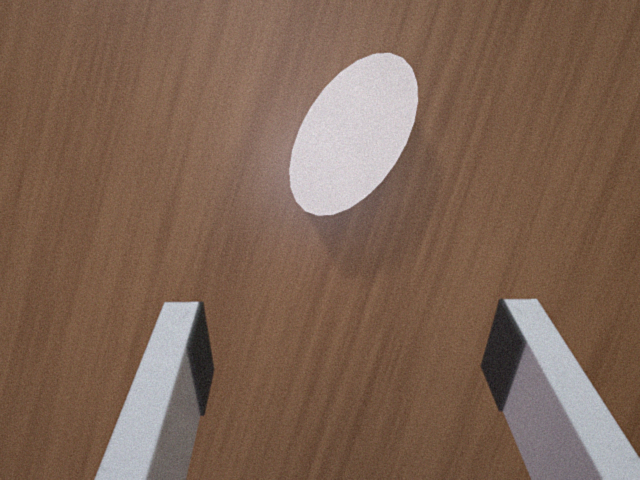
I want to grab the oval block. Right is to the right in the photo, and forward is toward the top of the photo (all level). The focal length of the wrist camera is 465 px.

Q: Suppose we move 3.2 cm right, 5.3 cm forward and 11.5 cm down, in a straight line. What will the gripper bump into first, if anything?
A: The oval block
